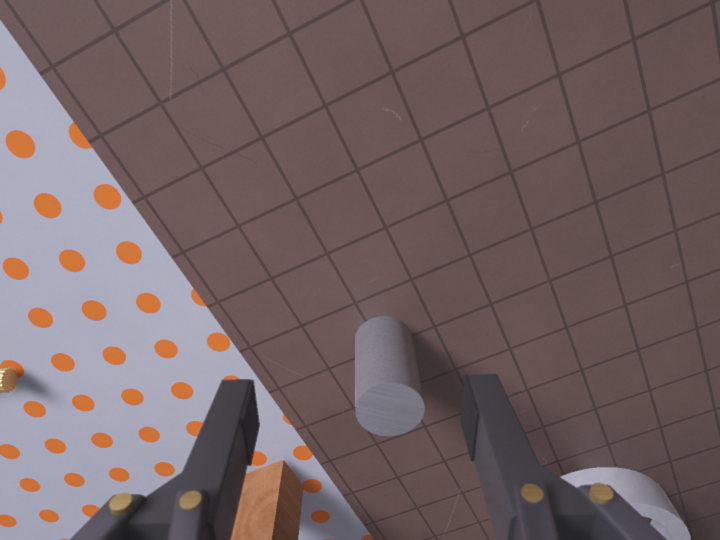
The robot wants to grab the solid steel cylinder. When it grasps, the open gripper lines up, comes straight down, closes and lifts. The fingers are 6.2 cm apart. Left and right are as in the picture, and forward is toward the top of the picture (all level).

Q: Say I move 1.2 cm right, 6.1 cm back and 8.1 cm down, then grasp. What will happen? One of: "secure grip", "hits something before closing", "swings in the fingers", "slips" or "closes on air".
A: slips
